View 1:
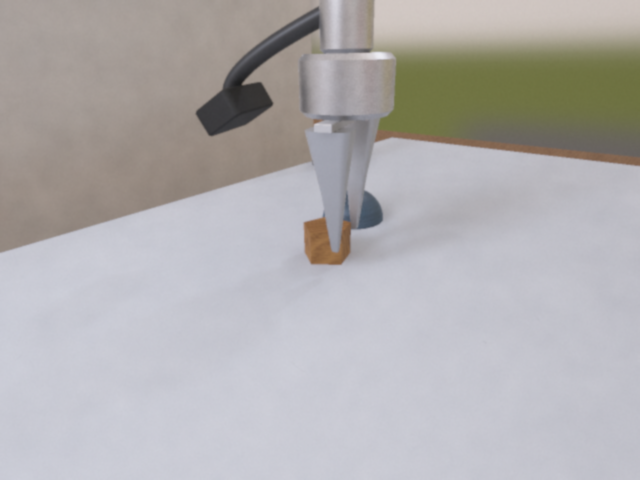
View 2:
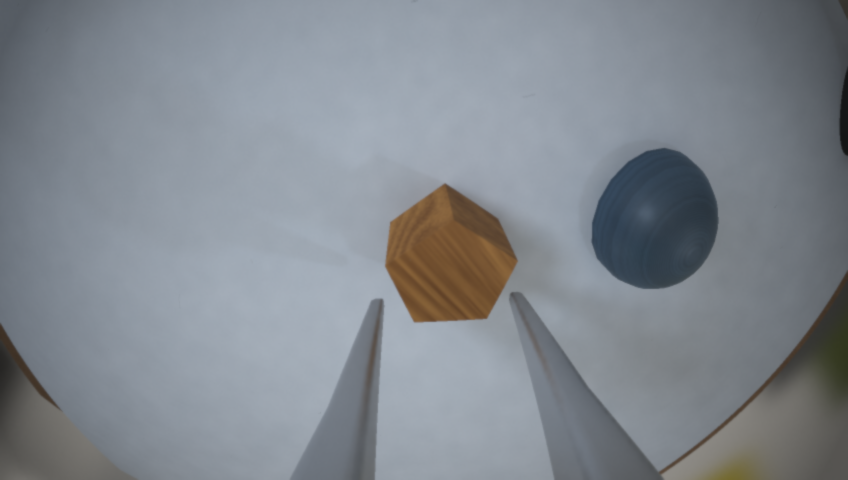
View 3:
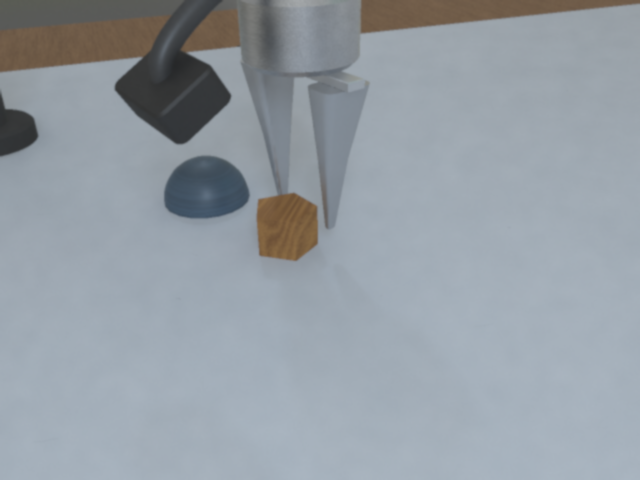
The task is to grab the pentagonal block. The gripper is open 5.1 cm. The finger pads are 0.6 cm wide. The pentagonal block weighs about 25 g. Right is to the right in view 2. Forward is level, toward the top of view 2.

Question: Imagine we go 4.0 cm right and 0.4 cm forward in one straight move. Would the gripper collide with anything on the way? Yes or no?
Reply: Yes
